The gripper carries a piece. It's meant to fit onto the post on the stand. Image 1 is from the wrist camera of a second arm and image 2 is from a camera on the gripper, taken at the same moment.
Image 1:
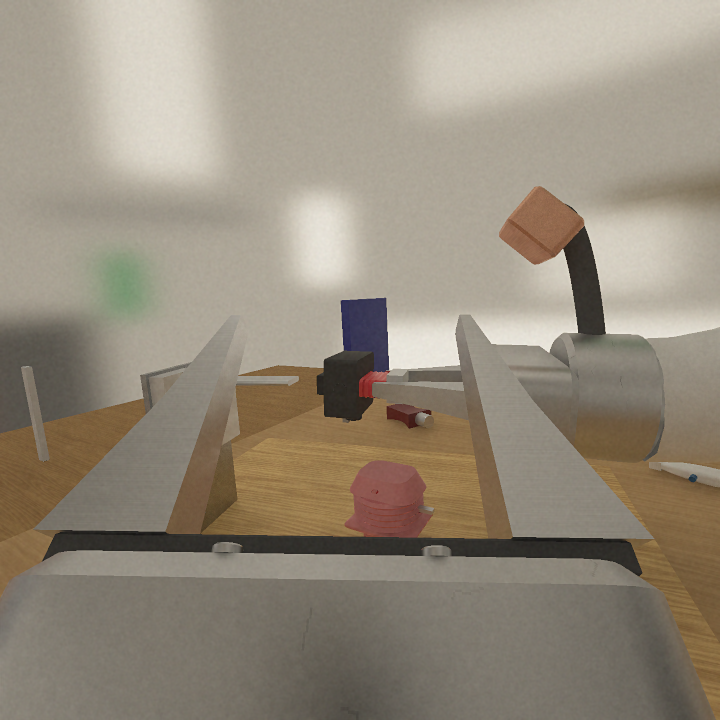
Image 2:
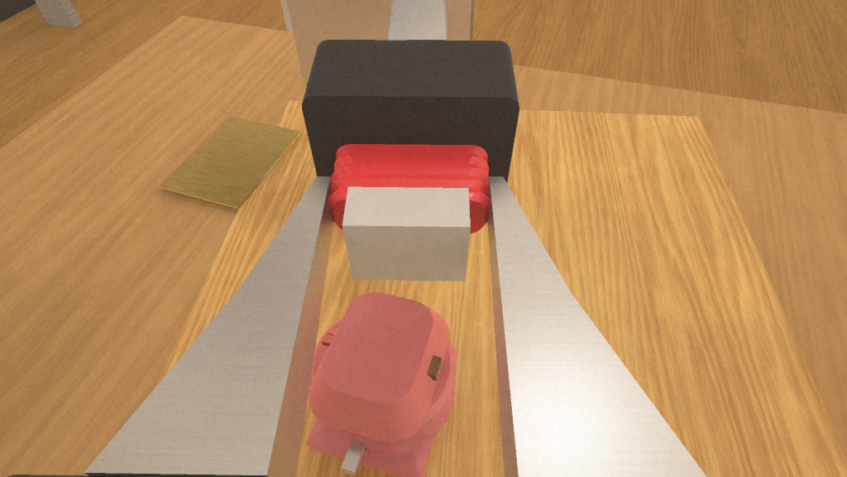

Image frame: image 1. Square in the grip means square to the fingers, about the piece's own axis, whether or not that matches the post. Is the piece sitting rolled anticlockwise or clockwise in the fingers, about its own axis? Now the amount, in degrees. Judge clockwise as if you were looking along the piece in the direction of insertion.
clockwise, 1 degree
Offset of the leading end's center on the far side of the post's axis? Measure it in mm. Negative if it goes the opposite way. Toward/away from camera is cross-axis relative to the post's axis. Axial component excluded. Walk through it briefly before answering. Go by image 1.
Image 1: leading end at (324, 380), post at (293, 380)
Image 2: leading end at (415, 87), post at (417, 45)
Let g be the gap along the axis, d the offset away from image 1's camera, and s the offset downward in image 1
s ≈ 0.0 mm
In image 1 it looks 21.4 mm out along the axis: 0.91 g + 0.42 d = 21.4
In image 2 it looks -0.1 mm across the axis (right is positive): 0.99 d - 0.16 s = -0.1
Solving: g = 23.6 mm, d = -0.1 mm
Final answer: -0.1
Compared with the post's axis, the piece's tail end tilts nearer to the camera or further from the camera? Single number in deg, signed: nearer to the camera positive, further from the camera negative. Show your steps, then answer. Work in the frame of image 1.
If it were straight, the piece would be seen about 69° from end-on
It's seen about 70° from end-on
Its tail end leans 70 - 69 = 1° further from the camera, so its leading end points nearer to the camera
Final answer: -1
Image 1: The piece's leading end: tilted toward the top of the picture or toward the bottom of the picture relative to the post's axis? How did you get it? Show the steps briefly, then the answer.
Leading end at (324, 380)
30 mm back along its center line: (364, 383)
If it were straight, that would be at (364, 381)
The difference has a component of 2.4 px toward the bottom of the picture
At about 1.45 px/mm, that's 2.4 / 1.45 = 1.7 mm
Its tail end leans asin(1.7 / 30) = 3° that way, so its leading end points toward the top of the picture
Final answer: up
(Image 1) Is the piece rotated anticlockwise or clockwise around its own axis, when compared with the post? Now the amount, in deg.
clockwise, 1 degree
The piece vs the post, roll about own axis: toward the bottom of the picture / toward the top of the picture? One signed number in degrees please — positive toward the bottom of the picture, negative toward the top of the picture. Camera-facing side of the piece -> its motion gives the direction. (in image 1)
-1
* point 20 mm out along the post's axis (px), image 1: (319, 380)
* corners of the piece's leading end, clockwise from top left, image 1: (316, 375), (330, 368), (330, 385), (316, 394)
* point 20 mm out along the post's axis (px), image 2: (416, 81)
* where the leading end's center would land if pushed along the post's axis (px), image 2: (417, 45)
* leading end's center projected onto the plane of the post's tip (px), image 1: (293, 380)
